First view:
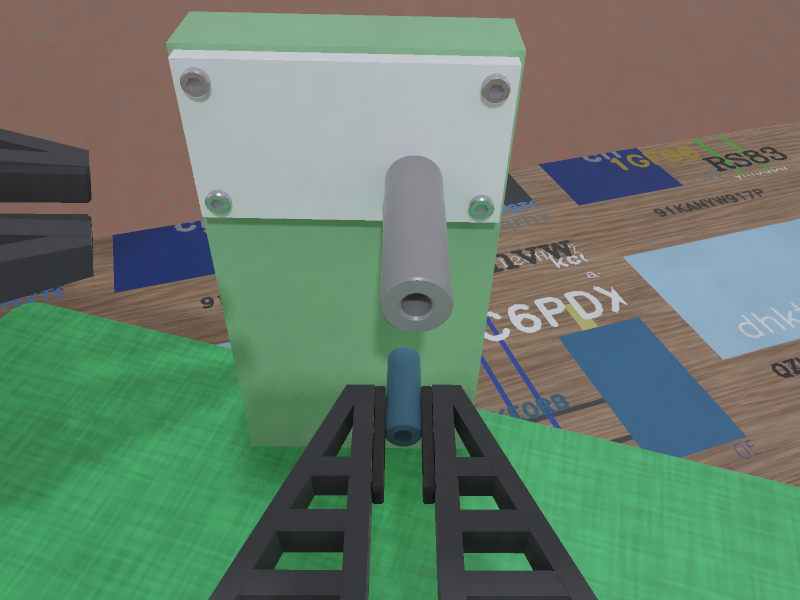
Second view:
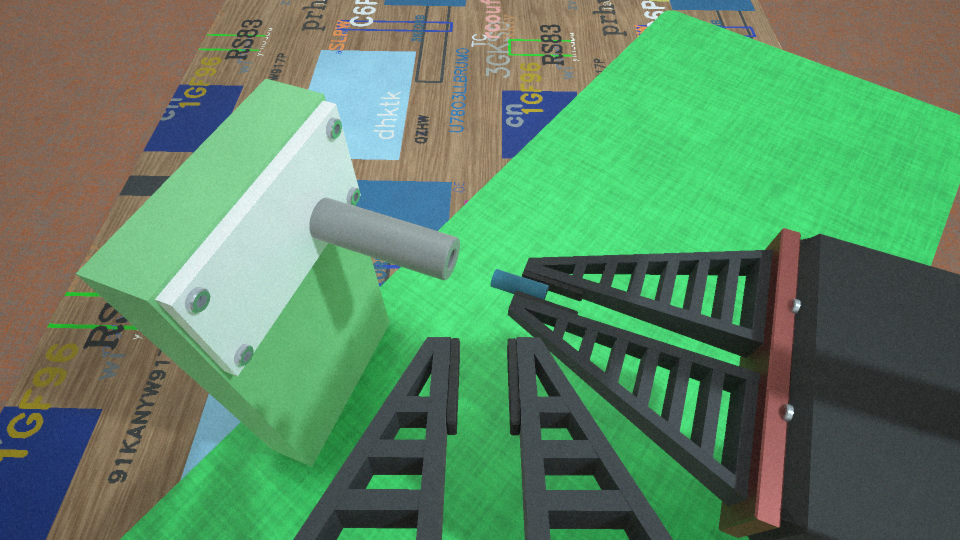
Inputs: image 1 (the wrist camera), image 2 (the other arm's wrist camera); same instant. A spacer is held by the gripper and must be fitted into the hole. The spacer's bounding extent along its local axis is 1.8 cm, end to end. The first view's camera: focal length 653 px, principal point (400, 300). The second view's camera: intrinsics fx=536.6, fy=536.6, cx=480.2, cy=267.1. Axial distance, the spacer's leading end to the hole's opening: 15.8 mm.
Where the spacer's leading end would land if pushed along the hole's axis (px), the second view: (448, 263)

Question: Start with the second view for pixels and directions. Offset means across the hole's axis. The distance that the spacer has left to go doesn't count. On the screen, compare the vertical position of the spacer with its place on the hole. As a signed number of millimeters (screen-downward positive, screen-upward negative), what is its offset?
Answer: +1.6 mm

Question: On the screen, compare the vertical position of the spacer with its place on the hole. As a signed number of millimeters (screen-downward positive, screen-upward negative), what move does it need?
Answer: -1.6 mm
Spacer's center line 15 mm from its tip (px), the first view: (403, 423)

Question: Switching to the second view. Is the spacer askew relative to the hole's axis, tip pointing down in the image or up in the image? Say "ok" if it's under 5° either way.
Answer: ok
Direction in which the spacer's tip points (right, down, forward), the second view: [-0.93, -0.30, 0.21]

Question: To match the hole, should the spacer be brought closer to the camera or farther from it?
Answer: Farther
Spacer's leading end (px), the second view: (493, 277)
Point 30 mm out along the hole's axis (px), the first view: (419, 423)
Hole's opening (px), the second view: (452, 259)
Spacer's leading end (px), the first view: (404, 358)
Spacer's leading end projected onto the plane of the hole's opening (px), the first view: (404, 303)
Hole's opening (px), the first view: (416, 307)

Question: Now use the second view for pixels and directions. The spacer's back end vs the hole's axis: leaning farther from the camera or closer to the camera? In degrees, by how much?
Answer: 0°

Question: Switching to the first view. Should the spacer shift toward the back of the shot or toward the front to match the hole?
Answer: Toward the back

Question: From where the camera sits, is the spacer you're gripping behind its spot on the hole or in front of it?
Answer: In front
